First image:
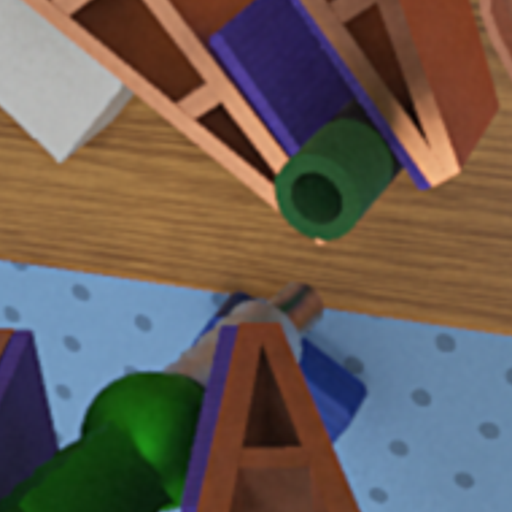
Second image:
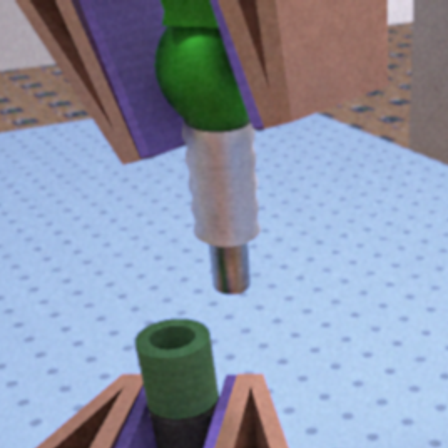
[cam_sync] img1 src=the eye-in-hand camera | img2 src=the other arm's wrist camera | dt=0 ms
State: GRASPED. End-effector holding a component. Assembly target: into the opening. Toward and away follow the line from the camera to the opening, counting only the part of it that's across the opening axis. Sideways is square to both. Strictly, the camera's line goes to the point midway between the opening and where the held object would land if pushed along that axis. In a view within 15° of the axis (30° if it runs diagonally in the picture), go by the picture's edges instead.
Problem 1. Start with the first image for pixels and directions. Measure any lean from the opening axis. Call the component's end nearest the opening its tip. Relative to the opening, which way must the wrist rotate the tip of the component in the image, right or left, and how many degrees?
Left, 5 degrees

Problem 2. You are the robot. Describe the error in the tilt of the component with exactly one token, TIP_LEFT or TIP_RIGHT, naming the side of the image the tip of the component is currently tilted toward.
TIP_RIGHT

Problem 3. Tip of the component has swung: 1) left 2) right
2

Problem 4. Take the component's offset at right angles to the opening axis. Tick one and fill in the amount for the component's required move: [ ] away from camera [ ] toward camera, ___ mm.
Toward camera, 7.8 mm

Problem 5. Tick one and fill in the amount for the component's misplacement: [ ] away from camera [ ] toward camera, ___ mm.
Away from camera, 7.8 mm
